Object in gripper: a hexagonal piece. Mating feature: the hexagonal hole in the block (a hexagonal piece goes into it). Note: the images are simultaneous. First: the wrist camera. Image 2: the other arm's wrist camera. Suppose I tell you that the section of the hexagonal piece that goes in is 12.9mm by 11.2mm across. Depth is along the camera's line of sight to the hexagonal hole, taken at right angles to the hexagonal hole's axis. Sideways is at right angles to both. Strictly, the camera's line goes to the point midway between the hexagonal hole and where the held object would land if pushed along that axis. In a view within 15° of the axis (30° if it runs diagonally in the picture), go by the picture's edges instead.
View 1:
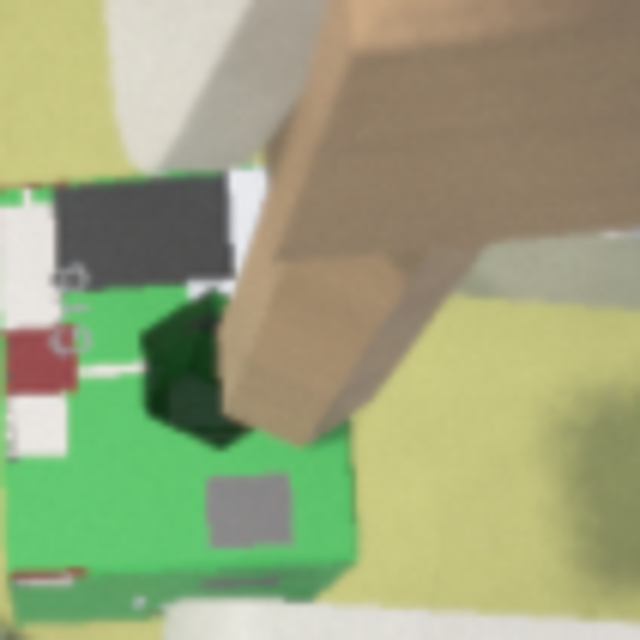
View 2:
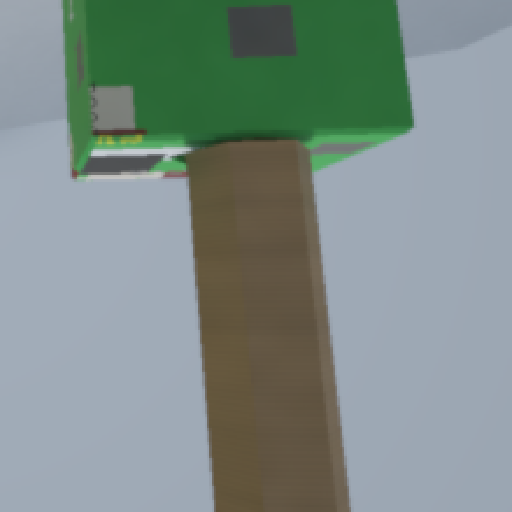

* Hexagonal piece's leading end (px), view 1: [294, 367]
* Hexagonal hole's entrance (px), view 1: [216, 368]
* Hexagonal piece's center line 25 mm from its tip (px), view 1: [337, 283]
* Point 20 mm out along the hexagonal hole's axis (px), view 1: [238, 305]
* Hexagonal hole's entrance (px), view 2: [226, 154]
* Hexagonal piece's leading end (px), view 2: [246, 151]
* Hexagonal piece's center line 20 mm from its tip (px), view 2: [265, 341]
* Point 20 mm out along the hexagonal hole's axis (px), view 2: [243, 332]
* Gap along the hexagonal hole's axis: 1 mm
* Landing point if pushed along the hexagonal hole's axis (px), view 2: [246, 144]
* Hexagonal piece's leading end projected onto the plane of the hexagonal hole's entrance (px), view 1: [293, 369]

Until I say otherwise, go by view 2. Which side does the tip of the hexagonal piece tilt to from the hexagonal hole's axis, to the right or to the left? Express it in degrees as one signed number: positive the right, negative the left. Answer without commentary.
0

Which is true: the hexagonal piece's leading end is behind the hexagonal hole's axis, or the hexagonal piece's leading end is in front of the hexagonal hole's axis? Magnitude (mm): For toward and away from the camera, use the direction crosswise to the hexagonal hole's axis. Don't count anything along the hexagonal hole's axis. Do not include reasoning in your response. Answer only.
6 mm in front

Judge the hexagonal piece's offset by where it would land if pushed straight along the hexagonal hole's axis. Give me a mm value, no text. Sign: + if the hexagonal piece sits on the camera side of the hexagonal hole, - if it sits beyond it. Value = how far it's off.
6

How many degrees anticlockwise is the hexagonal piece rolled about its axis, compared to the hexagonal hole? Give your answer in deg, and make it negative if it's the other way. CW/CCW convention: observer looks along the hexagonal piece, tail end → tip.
+1

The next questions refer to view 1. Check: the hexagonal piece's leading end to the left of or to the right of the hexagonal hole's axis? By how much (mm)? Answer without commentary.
6 mm right

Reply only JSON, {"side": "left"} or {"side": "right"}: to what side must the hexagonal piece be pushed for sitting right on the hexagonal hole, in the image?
{"side": "left"}
